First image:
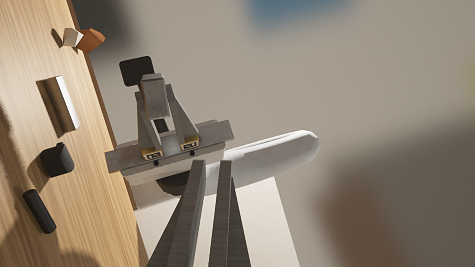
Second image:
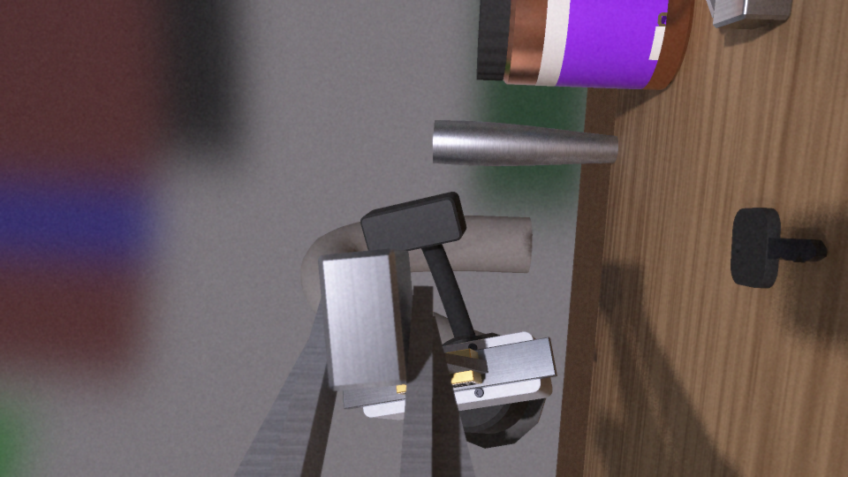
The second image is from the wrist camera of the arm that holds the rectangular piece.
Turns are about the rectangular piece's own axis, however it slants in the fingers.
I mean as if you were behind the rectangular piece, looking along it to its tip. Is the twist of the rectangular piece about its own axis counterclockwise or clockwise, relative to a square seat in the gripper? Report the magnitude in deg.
counterclockwise, 6°
